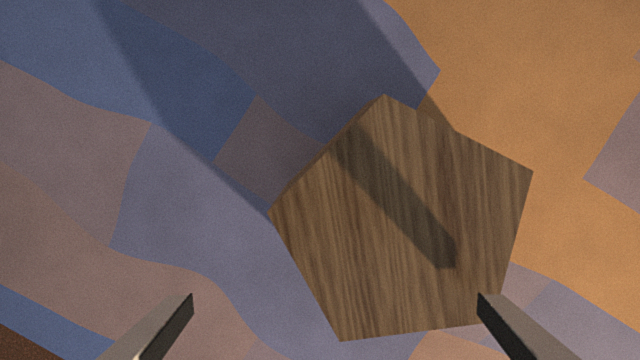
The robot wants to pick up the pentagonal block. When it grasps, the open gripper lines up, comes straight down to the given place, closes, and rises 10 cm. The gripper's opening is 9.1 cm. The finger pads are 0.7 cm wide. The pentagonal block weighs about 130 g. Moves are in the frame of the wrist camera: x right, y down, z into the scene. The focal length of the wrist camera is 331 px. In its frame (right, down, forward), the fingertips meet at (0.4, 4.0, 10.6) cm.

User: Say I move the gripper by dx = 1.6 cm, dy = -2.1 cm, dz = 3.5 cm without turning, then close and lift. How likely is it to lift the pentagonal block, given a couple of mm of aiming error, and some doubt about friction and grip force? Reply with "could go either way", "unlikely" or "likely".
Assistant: could go either way

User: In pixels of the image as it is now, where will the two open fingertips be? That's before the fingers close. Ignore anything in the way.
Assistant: (260, 224) and (474, 222)

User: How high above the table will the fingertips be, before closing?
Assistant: 1.2 cm
